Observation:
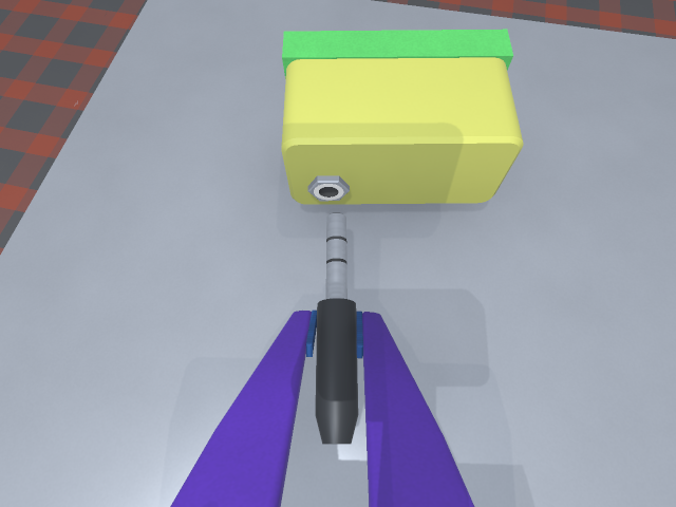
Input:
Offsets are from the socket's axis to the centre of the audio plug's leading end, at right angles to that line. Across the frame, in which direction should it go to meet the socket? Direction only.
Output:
left
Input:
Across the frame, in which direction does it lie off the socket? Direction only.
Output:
right
